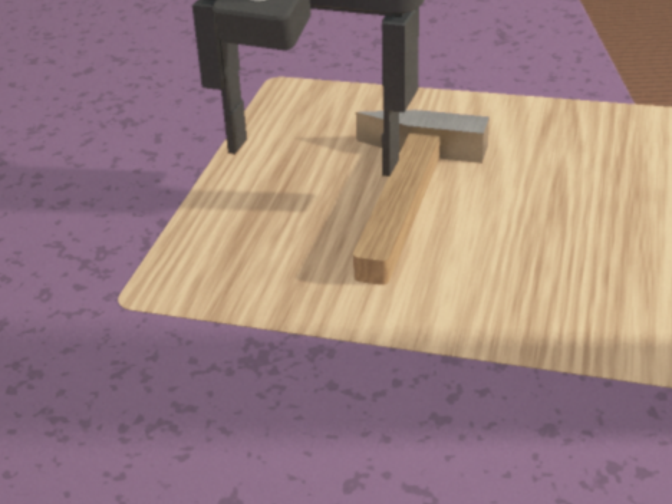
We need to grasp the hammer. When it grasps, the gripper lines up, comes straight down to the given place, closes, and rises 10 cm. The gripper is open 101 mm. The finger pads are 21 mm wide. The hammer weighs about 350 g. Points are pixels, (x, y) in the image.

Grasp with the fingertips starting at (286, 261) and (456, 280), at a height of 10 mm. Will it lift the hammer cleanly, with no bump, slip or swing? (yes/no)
no
